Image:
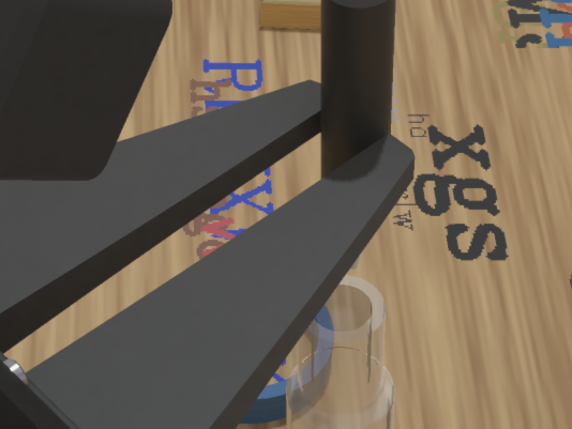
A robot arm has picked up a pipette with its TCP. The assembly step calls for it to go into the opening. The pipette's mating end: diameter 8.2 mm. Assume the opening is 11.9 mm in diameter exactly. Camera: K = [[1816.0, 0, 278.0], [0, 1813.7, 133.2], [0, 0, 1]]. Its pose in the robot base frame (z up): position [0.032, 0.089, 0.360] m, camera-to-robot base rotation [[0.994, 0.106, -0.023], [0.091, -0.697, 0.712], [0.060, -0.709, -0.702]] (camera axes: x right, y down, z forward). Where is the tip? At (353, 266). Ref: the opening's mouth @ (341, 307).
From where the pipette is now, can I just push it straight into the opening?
No. Shift the pipette 2.1 mm to the left and 1.4 mm toward the viewer. Then push it straight in.

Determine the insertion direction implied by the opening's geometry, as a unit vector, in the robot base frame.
[0.08, 0.00, -1.00]

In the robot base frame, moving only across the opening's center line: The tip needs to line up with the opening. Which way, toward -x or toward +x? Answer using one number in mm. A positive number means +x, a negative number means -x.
-2.0

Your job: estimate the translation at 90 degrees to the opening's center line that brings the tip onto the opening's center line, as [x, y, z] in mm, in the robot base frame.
[-2.0, -1.5, -0.2]
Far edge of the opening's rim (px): (342, 284)
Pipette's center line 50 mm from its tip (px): (356, 74)
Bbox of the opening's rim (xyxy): [310, 284, 372, 331]
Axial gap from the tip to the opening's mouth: 10.6 mm
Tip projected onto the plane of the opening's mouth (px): (352, 302)
